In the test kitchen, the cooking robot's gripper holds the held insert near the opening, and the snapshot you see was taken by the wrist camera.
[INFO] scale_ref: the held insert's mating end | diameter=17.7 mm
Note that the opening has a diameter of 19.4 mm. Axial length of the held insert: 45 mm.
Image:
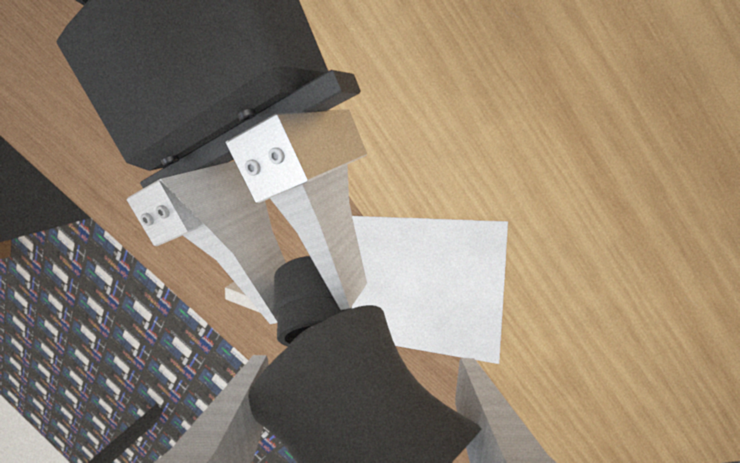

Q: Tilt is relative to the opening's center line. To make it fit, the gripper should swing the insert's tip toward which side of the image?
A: Right

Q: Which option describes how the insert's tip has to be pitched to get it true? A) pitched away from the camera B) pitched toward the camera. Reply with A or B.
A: B

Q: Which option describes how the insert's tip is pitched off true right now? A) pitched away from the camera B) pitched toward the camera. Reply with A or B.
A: A

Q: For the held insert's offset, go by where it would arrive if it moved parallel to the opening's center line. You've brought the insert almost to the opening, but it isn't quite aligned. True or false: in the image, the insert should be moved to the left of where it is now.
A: False

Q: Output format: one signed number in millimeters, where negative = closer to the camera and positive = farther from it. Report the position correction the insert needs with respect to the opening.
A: 11.9

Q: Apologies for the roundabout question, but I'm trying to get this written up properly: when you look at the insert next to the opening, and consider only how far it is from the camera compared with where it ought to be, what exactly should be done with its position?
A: Move it farther from the camera
